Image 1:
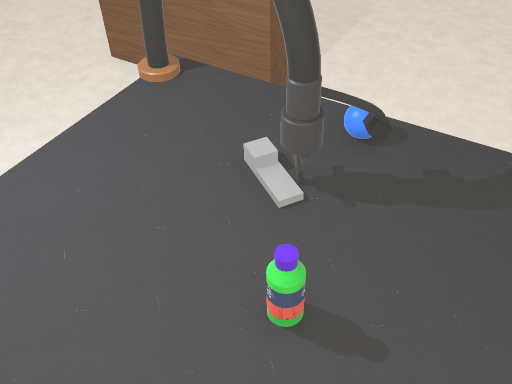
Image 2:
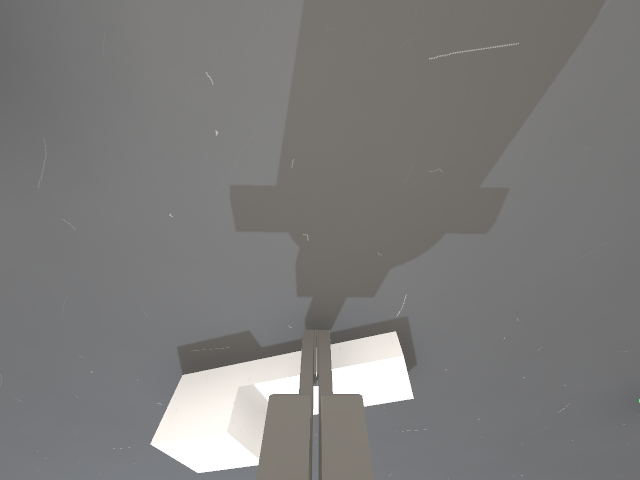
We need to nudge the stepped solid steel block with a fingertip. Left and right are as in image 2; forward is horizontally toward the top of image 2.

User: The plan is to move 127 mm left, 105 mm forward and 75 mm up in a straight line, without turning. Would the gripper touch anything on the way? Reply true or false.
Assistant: false
